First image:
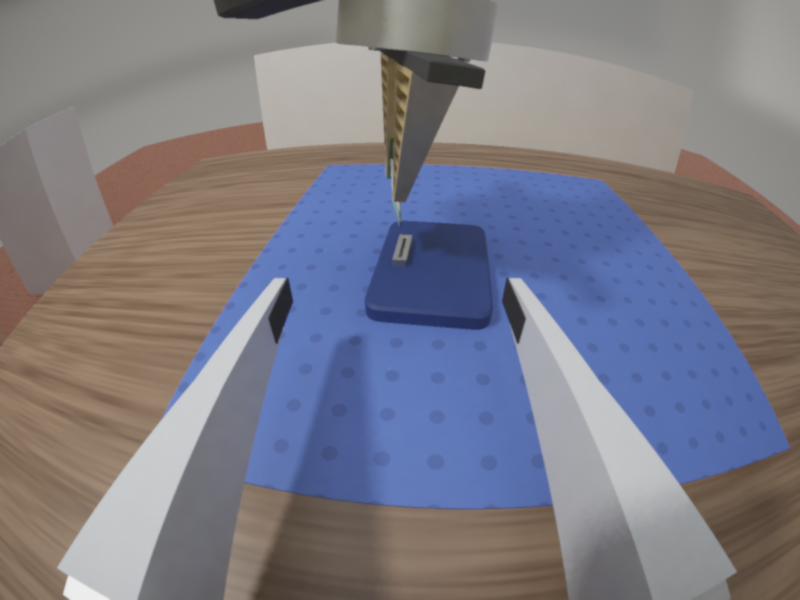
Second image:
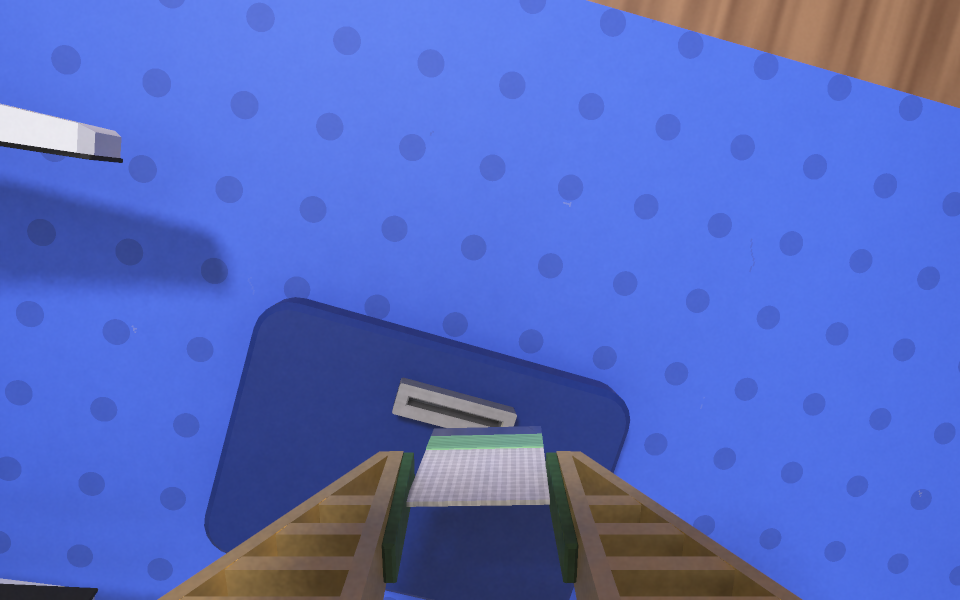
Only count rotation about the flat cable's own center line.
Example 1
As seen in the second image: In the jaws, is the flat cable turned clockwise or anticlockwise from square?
anticlockwise
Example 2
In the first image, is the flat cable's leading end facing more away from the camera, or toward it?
away
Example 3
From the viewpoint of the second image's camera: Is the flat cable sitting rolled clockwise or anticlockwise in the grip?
anticlockwise
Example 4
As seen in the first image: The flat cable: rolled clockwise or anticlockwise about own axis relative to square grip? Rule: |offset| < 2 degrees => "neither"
anticlockwise
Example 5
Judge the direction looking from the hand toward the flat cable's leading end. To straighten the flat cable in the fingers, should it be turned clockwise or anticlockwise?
clockwise
